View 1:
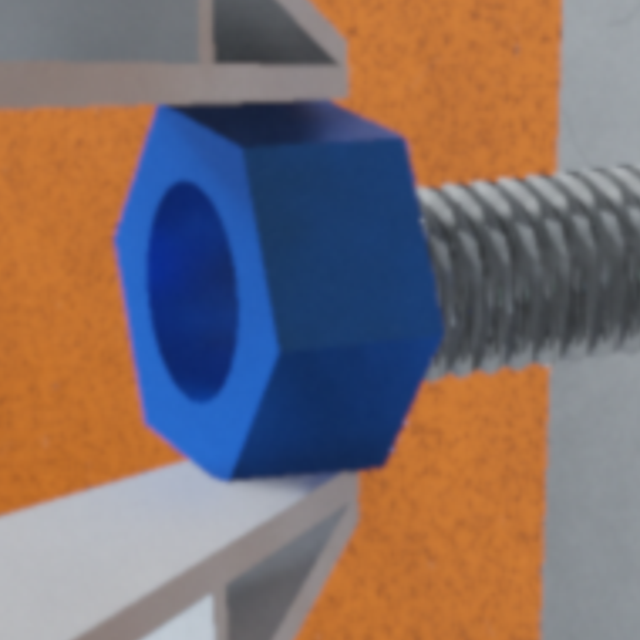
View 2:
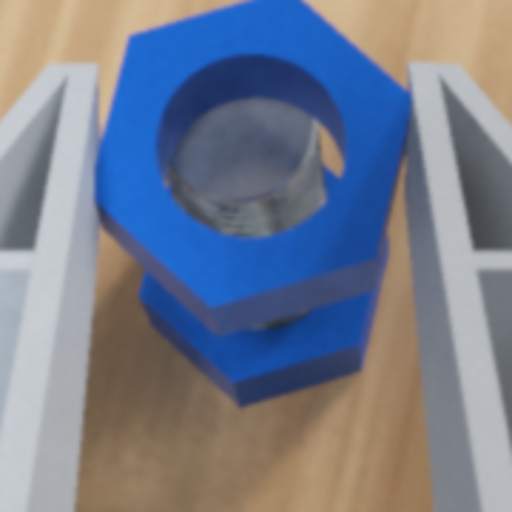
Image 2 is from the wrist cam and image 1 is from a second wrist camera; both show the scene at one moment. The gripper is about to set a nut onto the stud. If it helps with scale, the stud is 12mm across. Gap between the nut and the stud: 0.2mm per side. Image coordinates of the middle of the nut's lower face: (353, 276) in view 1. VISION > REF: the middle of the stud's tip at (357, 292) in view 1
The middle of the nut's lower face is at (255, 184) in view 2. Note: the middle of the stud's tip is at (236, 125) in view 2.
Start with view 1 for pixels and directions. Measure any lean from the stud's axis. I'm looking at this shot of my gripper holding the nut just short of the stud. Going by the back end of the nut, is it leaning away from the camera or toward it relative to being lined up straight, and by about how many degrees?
Toward the camera, 4°
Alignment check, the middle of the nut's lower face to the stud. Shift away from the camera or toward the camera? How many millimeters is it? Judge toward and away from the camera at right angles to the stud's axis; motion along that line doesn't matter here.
away, 5 mm
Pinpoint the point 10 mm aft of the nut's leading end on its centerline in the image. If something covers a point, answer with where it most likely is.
(194, 291)
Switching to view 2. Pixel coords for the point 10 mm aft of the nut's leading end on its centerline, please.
(250, 145)
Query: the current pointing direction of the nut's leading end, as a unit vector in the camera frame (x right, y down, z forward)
[0.05, 0.26, 0.96]
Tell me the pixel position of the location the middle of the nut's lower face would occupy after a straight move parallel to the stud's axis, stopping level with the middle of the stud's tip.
(258, 195)
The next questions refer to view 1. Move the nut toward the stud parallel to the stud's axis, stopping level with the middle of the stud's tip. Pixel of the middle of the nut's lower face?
(393, 271)
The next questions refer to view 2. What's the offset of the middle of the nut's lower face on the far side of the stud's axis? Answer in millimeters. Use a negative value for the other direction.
-5
